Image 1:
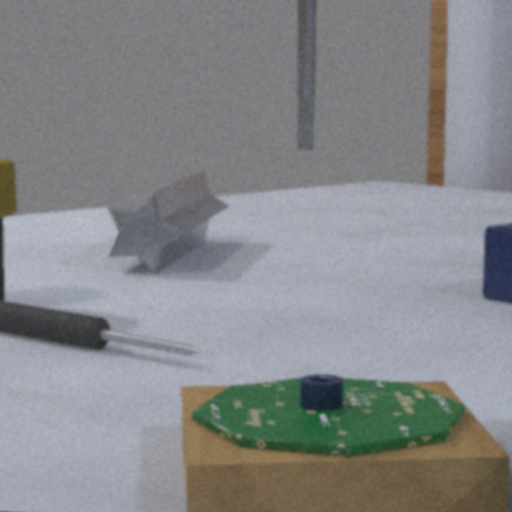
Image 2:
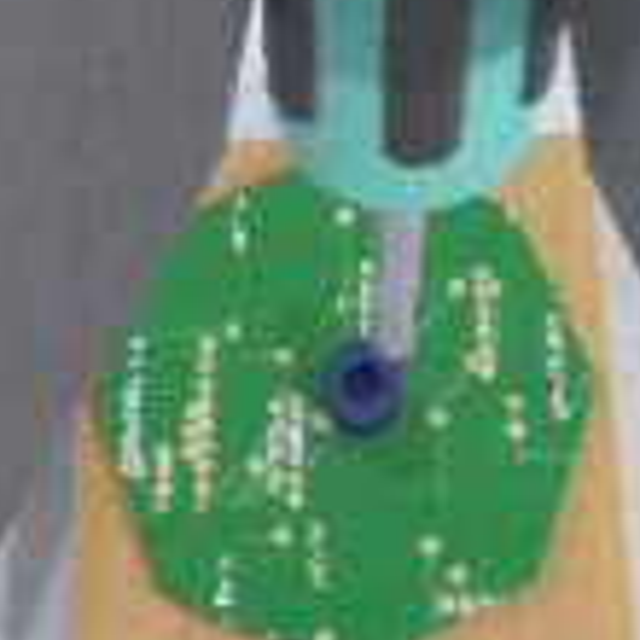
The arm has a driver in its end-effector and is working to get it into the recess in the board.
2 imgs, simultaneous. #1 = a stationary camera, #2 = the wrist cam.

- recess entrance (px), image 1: (321, 379)
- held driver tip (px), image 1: (305, 149)
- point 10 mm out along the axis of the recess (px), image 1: (322, 326)
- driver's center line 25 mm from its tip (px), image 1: (307, 10)
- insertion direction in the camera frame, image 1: [0.00, 0.97, 0.25]
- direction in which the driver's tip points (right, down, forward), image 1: [0.00, 0.93, 0.38]
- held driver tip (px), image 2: (393, 341)
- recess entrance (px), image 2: (361, 380)
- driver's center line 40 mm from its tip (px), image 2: (404, 60)
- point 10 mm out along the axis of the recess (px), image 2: (361, 347)
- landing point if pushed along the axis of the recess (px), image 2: (386, 485)
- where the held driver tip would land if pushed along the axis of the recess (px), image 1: (304, 367)
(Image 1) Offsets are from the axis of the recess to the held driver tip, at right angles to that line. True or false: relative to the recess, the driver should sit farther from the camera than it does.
False
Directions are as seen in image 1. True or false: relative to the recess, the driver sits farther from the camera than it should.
True
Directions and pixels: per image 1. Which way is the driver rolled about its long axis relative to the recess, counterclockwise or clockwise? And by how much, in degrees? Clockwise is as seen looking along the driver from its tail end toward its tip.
Can't tell exactly from this view: somewhere between 26 degrees clockwise and 12 degrees counterclockwise. I'd look again from closer, or from another side.
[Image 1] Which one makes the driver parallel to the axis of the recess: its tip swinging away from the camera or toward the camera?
toward
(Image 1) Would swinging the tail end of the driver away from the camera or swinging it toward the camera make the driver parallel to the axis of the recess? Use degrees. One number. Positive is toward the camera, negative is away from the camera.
-8
